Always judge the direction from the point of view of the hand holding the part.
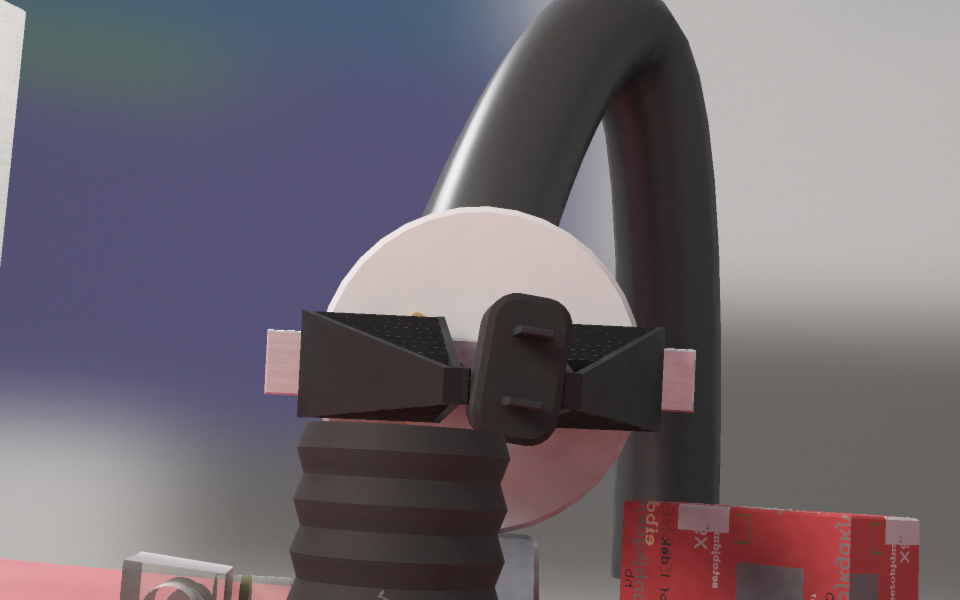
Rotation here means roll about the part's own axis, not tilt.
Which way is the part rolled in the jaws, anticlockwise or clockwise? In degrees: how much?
7° anticlockwise
